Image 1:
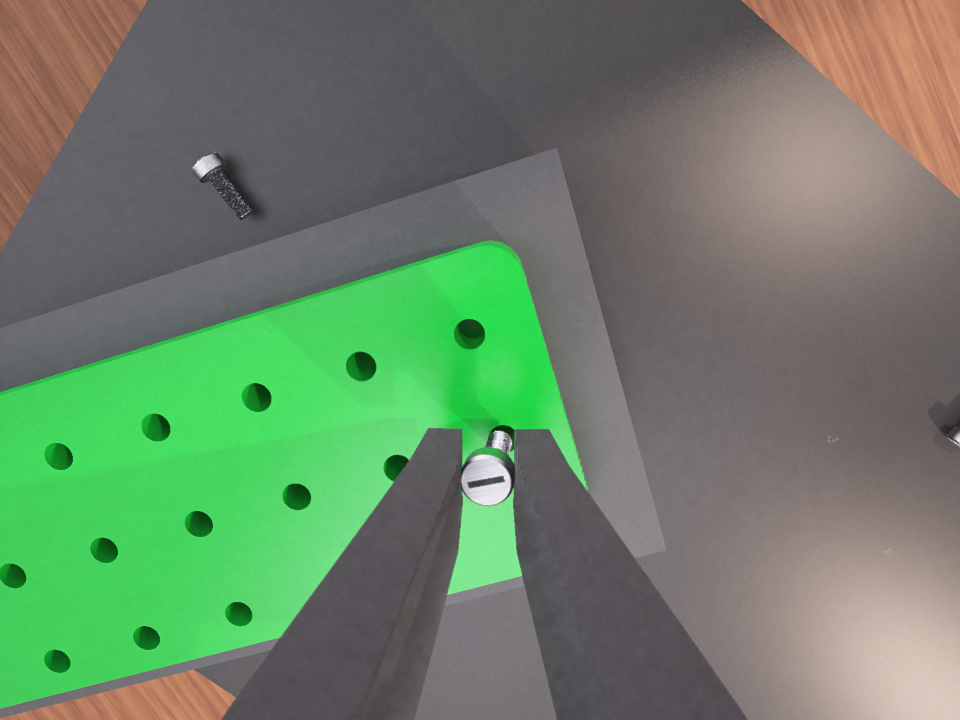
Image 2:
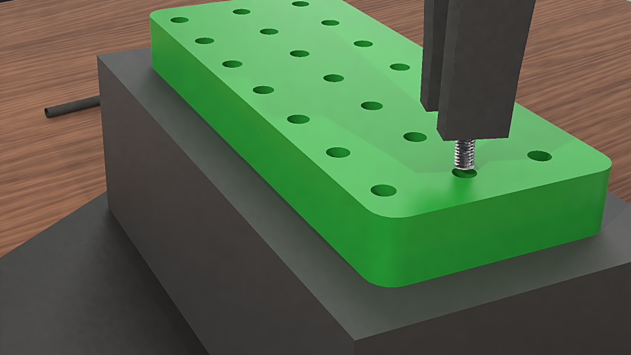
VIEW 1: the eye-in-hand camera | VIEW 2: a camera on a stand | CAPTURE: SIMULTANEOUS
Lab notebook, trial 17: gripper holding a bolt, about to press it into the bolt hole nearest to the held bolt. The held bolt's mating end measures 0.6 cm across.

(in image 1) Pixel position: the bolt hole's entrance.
(503, 439)

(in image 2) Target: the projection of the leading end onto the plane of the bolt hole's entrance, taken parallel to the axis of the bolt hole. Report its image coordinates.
(463, 171)

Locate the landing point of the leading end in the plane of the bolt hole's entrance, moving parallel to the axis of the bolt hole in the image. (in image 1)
(500, 439)

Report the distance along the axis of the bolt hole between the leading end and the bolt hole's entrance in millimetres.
1 mm

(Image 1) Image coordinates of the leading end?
(499, 441)

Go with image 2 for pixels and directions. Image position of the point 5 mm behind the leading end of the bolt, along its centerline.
(464, 150)

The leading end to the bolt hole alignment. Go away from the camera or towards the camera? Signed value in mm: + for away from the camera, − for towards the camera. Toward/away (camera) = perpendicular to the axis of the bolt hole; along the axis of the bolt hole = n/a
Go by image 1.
0

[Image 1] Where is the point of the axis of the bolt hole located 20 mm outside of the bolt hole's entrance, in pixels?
(501, 472)

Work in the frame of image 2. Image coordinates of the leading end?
(463, 166)

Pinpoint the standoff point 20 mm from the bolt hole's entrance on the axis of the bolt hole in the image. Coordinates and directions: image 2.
(470, 109)

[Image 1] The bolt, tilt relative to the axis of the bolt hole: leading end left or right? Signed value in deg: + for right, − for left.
5.7

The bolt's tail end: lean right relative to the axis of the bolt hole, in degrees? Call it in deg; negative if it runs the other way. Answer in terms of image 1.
-5.7

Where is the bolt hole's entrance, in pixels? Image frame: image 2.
(464, 172)

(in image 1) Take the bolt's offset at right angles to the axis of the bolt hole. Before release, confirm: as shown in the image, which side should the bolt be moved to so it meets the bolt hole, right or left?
Right

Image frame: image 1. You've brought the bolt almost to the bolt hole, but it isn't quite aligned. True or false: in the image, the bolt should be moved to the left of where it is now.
False

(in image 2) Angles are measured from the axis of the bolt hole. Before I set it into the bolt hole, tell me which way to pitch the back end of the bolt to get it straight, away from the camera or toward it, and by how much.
Toward the camera by 5.5°

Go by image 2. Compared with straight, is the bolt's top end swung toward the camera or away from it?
The top end is swung away from the camera.
